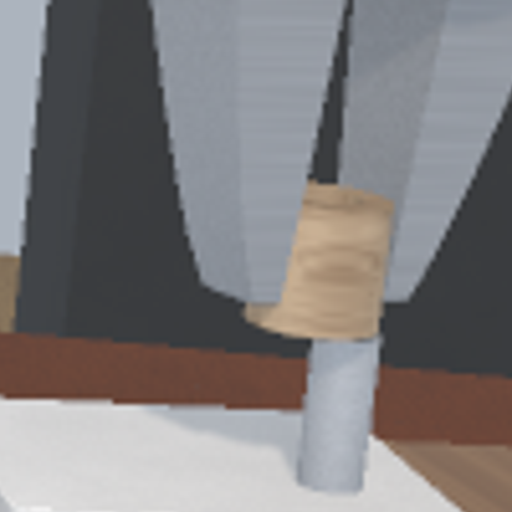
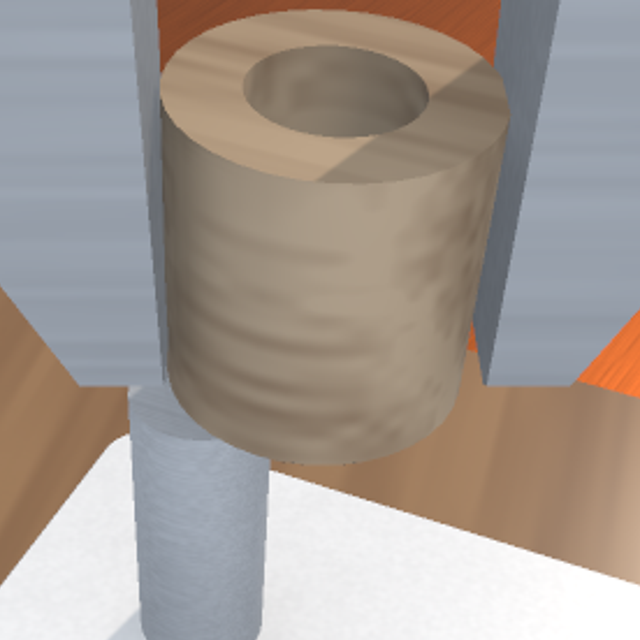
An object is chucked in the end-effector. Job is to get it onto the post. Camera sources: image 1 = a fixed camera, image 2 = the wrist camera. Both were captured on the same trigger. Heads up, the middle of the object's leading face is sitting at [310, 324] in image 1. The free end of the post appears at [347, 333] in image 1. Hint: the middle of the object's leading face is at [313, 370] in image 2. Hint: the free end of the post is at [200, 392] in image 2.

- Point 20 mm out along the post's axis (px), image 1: [362, 207]
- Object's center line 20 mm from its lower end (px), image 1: [326, 196]
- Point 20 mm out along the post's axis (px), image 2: [199, 121]
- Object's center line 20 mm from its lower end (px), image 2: [335, 90]
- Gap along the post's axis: 2.0 mm
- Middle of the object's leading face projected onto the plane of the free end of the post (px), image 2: [311, 393]
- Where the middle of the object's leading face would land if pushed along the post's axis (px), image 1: [309, 337]

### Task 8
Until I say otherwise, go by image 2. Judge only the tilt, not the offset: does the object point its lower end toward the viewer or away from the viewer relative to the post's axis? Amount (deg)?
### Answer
0°

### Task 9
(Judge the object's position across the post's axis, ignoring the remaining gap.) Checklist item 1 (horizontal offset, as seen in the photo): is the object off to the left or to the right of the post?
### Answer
Right

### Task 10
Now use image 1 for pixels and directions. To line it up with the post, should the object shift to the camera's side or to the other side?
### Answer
the other side

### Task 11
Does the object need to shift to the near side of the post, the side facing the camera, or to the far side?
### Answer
far
